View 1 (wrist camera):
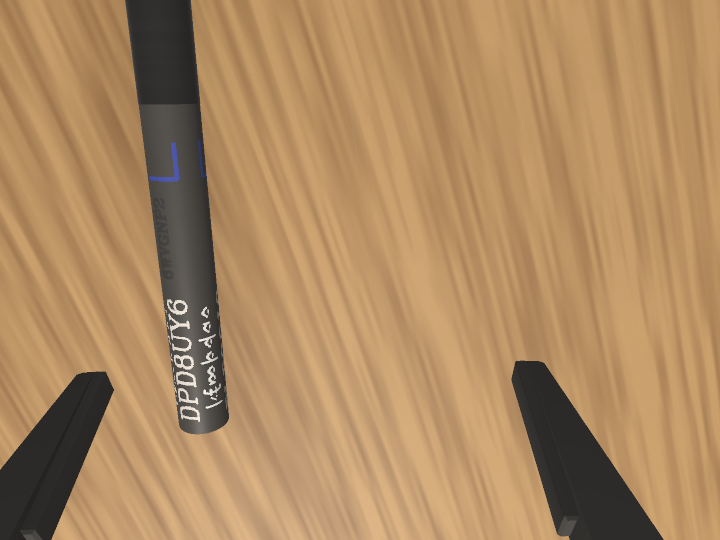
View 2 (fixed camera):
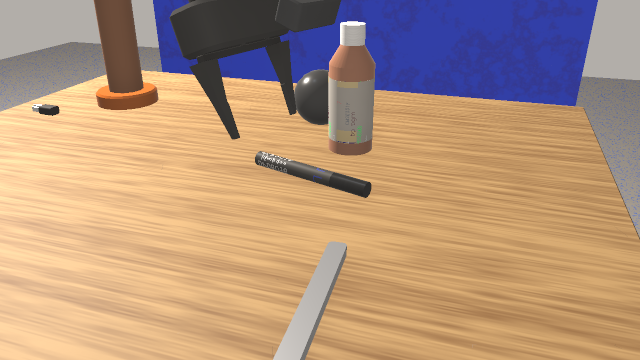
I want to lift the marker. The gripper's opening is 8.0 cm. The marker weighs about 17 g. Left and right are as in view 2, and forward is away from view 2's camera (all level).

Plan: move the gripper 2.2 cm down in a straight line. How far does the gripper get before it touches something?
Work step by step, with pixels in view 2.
Path of the gripper's tip: [266, 125] to [267, 146]
Height above the table: 6.8 cm to 4.6 cm
Nothing is in the way.
Answer: All the way
